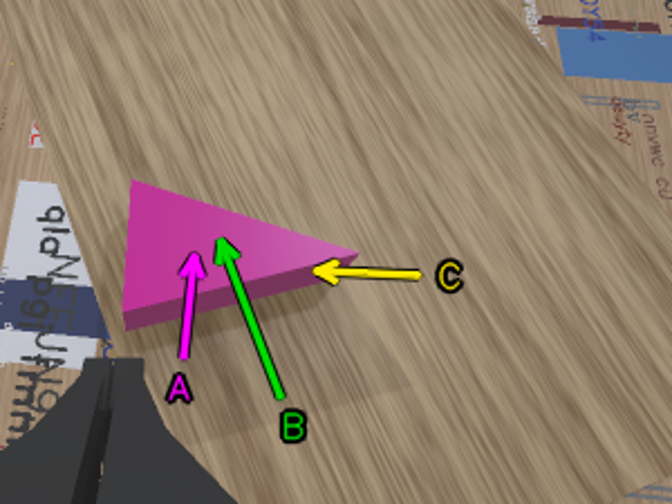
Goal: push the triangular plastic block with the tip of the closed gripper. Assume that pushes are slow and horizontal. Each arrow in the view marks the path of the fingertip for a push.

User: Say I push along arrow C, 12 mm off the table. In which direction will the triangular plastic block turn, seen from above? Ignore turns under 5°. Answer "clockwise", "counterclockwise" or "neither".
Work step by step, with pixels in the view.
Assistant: The push goes from (417, 275) to (317, 270).
In the view, it goes mostly left.
The center of mass is at (201, 259). Projected to the push's height, it's at (200, 264).
The push's line passes through the center of mass.
Pushing left, through the center of mass, slides it with almost no turn.
Answer: neither
